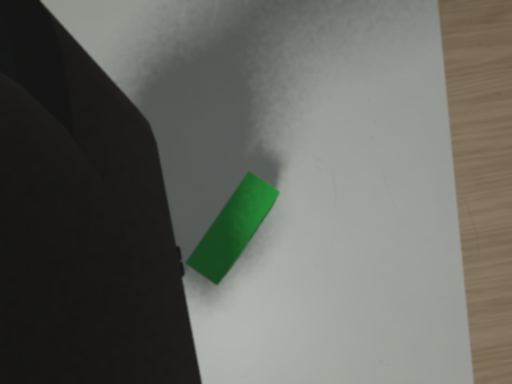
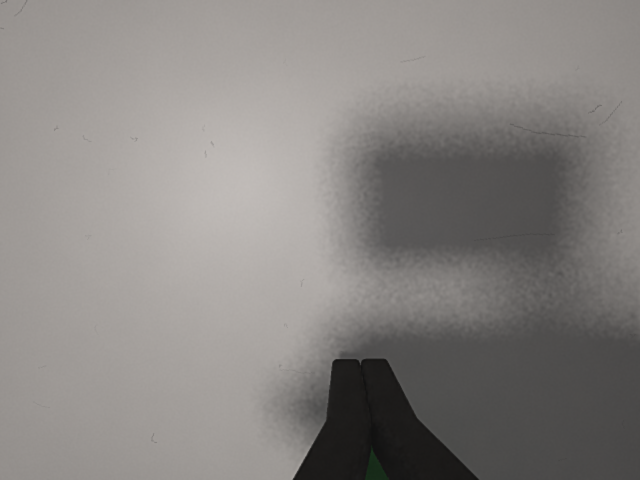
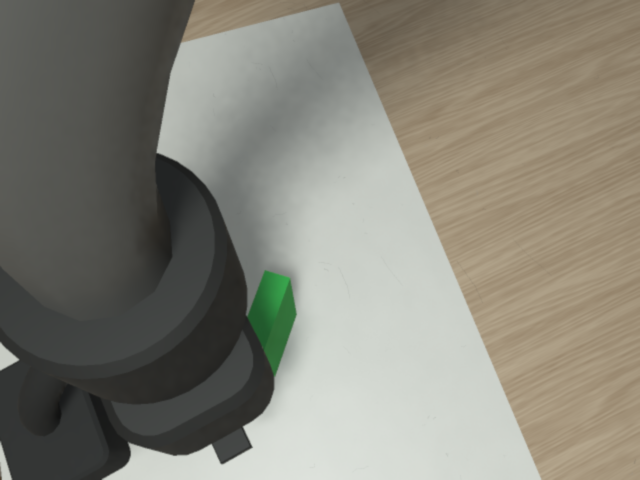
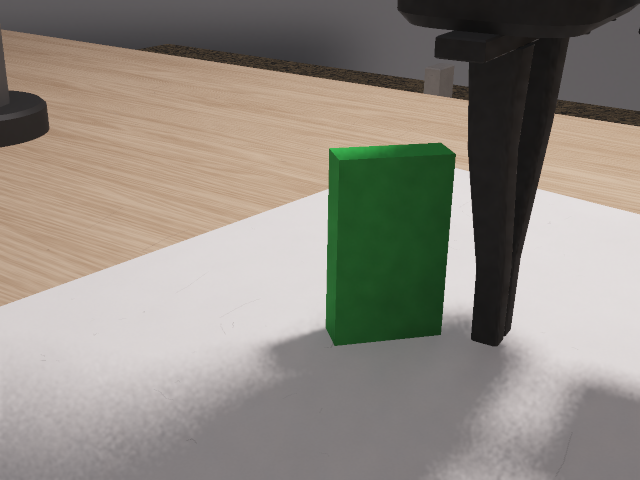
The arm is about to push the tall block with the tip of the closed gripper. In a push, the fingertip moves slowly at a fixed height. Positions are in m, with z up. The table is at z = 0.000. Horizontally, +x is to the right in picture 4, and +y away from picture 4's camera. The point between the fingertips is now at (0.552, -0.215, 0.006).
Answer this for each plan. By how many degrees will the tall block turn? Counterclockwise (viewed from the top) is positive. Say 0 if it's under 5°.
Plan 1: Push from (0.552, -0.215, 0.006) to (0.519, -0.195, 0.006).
29
